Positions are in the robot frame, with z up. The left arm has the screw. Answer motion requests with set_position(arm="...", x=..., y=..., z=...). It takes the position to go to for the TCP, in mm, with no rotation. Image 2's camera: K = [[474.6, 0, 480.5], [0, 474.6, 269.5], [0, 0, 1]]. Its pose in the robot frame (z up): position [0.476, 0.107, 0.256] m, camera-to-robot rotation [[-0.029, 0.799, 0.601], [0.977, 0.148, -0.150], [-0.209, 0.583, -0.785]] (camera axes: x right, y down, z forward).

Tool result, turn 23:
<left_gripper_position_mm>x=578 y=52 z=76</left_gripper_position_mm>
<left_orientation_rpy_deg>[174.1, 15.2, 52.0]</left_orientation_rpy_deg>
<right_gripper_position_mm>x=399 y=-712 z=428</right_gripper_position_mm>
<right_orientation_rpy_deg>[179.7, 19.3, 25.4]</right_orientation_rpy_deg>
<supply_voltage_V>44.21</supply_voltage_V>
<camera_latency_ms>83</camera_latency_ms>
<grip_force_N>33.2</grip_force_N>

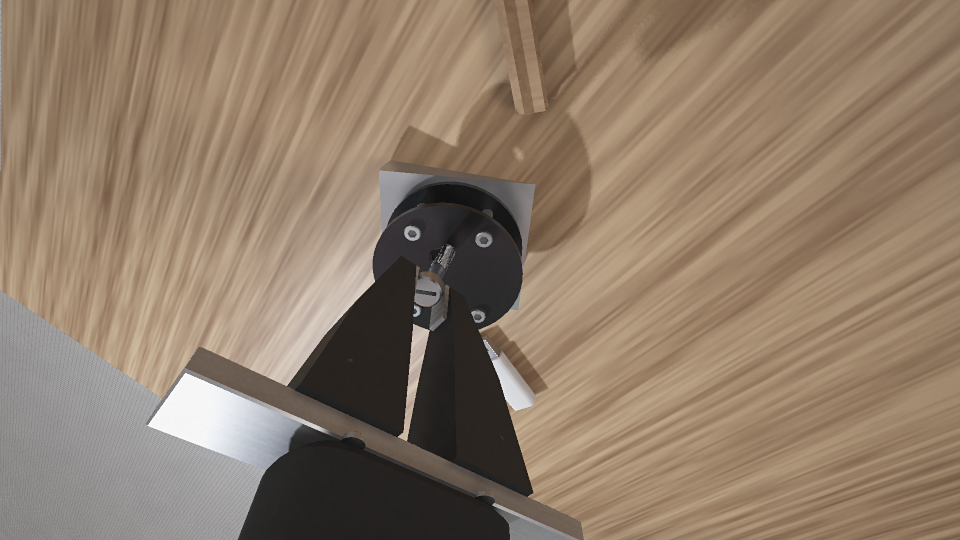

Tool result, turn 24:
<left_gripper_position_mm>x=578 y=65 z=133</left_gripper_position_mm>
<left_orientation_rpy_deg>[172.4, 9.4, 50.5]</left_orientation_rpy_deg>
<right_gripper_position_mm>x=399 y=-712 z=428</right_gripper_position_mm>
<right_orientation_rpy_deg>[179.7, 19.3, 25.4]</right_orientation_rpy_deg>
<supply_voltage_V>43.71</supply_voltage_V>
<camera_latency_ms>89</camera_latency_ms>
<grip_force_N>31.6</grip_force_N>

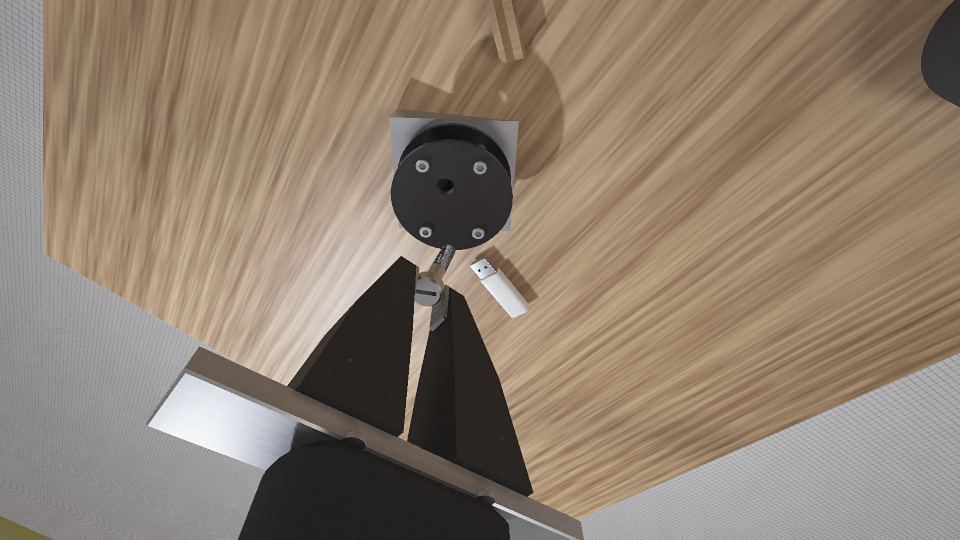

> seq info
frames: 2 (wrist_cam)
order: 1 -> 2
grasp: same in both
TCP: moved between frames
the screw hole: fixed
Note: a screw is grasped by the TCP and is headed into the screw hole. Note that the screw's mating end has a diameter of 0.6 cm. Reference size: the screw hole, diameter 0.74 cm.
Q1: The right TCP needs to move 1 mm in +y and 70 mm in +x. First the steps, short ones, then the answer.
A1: Now at x=399 y=-712 z=428
Move by x=70 y=1 z=0
x: 399 + 70 = 469
y: -712 + 1 = -711
z: 428 + 0 = 428
=> set_position(arm="right", x=469, y=-711, z=428)
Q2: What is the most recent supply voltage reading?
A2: 43.71 V
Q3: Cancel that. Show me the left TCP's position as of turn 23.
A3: x=578 y=52 z=76
